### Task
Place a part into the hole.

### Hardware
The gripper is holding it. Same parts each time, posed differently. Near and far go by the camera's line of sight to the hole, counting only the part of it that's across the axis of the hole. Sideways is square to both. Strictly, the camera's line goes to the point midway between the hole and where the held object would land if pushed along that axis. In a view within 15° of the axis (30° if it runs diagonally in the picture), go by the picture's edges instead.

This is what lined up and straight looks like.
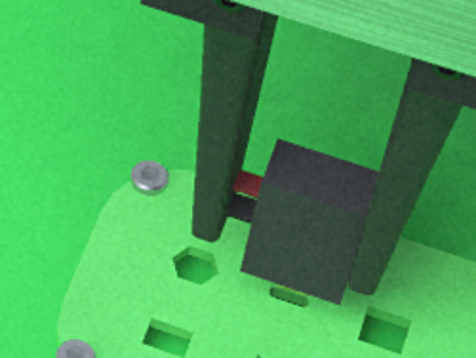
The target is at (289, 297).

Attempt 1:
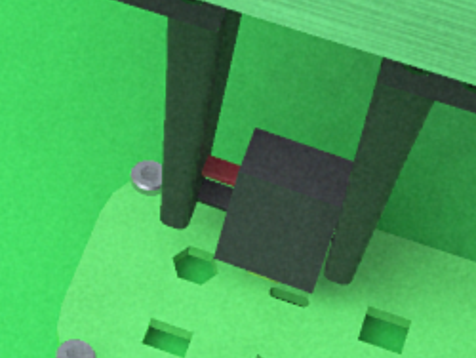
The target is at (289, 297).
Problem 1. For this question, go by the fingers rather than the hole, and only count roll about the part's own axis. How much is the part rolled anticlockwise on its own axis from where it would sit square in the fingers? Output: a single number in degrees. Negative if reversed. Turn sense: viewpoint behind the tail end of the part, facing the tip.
0

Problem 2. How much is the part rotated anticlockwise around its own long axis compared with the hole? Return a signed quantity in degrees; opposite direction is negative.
0

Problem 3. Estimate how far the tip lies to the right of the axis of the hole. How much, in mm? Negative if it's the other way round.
-4.8

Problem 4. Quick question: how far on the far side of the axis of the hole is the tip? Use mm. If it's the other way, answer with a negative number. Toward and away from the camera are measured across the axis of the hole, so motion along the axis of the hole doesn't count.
1.2

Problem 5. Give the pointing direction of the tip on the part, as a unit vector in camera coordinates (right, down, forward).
[-0.03, 0.67, 0.74]

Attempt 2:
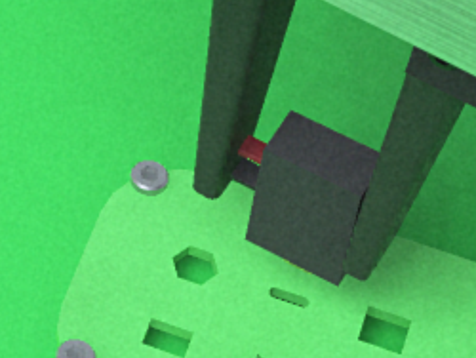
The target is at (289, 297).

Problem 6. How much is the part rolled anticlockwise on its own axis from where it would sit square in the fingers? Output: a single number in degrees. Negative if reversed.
0

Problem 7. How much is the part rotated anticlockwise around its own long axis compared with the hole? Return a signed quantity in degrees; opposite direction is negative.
-11

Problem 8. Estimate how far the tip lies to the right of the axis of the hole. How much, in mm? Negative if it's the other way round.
0.2

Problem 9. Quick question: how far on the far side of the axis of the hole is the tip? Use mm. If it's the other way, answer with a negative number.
3.3

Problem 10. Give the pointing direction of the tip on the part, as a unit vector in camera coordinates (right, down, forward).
[0.02, 0.69, 0.73]

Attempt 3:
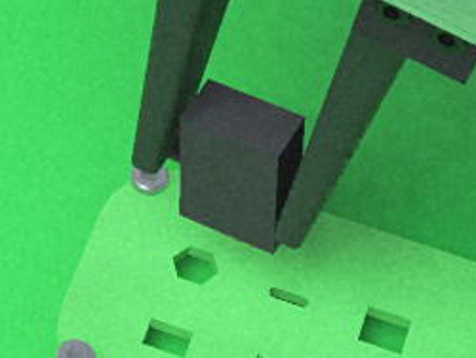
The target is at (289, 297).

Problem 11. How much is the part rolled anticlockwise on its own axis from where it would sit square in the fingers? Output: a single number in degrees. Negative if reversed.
-2

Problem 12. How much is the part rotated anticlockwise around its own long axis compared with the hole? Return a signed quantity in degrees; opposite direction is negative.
-11

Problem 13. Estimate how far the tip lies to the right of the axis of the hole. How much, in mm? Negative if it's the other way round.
-10.1

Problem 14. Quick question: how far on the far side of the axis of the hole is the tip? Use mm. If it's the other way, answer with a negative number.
1.1

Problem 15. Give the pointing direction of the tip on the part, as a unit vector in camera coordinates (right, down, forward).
[0.12, 0.72, 0.69]

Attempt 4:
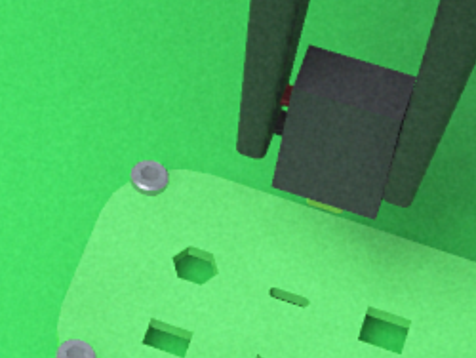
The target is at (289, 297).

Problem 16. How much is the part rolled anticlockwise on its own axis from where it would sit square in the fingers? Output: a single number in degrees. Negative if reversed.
0

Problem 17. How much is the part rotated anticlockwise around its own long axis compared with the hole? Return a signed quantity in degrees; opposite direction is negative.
0

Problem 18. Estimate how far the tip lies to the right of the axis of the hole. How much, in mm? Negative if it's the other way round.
1.6

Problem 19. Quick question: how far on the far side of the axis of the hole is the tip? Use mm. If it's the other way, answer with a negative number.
2.6

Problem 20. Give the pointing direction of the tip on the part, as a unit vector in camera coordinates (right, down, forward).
[0.01, 0.71, 0.71]

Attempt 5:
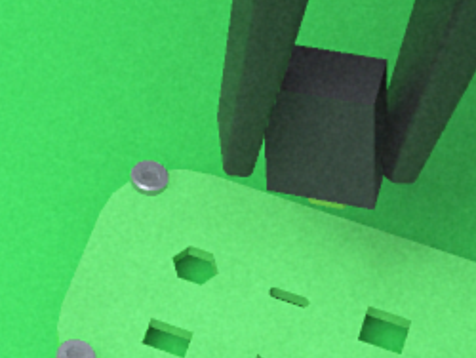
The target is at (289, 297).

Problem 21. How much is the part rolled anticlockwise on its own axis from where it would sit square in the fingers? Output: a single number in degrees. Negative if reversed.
-20

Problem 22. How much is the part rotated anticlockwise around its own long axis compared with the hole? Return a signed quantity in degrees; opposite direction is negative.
2

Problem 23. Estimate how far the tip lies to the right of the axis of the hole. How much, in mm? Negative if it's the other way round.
1.9

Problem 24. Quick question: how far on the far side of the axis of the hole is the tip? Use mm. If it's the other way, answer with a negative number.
-0.1

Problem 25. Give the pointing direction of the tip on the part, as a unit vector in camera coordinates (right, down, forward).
[0.17, 0.72, 0.67]

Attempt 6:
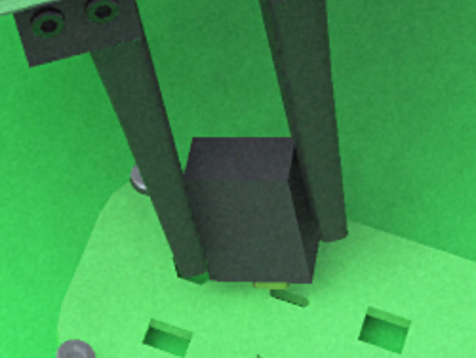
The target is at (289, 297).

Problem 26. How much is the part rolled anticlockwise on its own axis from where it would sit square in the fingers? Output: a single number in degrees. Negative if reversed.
-21

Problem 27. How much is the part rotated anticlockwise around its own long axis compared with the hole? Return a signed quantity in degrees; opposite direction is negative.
8

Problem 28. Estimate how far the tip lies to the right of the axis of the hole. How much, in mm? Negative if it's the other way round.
-3.2

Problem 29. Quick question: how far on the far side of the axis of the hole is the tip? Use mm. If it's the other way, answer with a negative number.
0.3

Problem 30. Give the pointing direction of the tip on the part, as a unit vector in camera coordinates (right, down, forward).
[0.29, 0.76, 0.58]

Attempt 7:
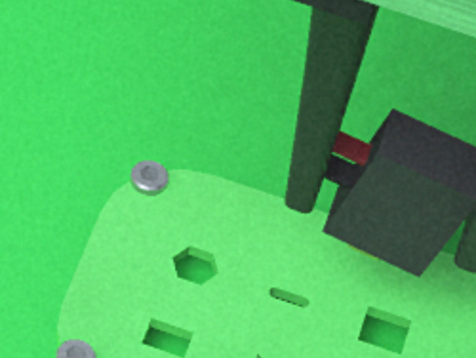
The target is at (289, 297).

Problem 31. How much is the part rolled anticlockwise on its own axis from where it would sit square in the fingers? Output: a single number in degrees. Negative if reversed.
0

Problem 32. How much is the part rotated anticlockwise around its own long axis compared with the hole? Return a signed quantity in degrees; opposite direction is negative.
0

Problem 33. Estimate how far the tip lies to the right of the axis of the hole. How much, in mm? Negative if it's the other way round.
9.3

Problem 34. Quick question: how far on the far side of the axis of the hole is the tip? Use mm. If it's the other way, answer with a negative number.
4.1

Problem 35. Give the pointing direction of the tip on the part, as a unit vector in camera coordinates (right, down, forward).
[-0.17, 0.60, 0.78]
